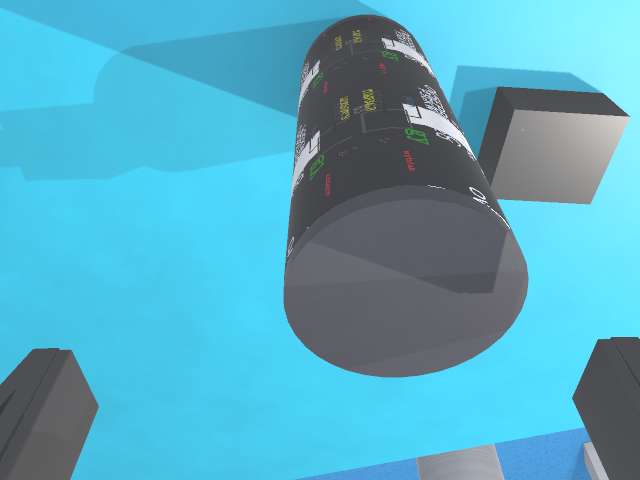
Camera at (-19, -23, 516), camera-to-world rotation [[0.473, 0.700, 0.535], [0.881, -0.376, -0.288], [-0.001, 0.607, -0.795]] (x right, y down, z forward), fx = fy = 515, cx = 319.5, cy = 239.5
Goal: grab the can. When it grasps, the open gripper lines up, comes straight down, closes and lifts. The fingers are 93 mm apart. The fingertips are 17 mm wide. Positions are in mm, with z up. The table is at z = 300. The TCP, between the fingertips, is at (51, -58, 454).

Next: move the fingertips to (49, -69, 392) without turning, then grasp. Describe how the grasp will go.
A finger hits the can on the way in.

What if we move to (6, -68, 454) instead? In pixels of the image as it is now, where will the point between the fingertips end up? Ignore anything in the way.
(133, 219)

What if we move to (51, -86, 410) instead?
(237, 273)
